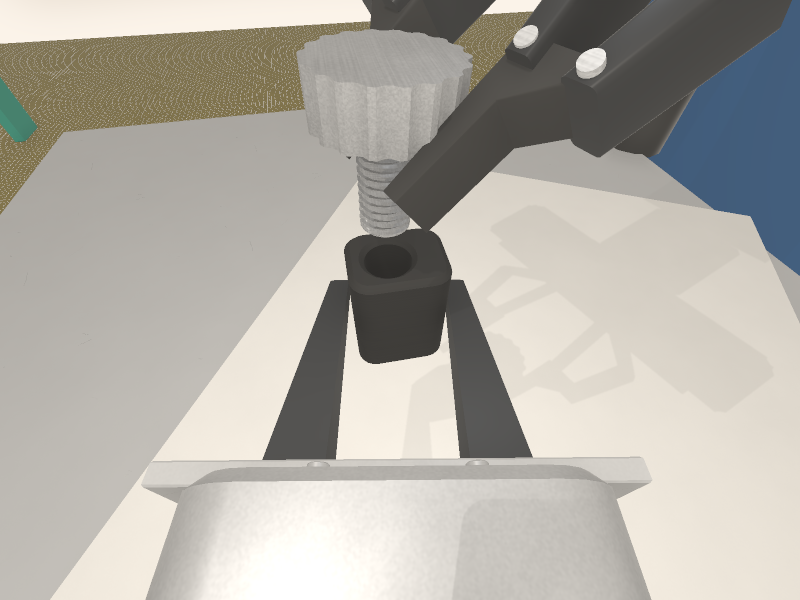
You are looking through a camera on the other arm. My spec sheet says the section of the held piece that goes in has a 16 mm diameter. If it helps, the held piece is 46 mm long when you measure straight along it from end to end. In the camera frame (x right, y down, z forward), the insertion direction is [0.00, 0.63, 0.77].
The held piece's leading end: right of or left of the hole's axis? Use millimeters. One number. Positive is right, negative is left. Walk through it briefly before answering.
Tip at [385, 222], hole at [388, 257]
Gap along the axis ≈ 12.3 mm
Pushed straight in, it lands at [386, 251]
Its miss has a component of 1.8 px left
Scale that way ≈ 2.97 px/mm
Offset = 1.8 / 2.97 = 0.6 mm
Answer: -0.6
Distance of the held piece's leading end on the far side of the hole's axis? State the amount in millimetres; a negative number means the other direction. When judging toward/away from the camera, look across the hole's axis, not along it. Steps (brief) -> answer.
Tip at [385, 222], hole at [388, 257]
Gap along the axis ≈ 12.3 mm
Pushed straight in, it lands at [386, 251]
Its miss has a component of 5.9 px away from the camera
Scale that way ≈ 2.06 px/mm
Offset = 5.9 / 2.06 = 2.9 mm
Answer: 2.9
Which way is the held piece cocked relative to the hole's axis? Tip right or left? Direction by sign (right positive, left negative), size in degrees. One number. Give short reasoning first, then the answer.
Tip at [385, 222]
30 mm back along its center line: [385, 125]
If it were straight, that would be at [381, 126]
The difference has a component of 3.7 px right
At about 3.99 px/mm, that's 3.7 / 3.99 = 0.9 mm
Its tail end leans asin(0.9 / 30) = 2° that way, so its tip points left
Answer: -2
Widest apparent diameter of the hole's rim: 49 px
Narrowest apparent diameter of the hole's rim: 34 px
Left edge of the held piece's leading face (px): [361, 222]
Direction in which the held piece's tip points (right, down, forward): [-0.03, 0.65, 0.76]
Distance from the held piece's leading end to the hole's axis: 2.9 mm
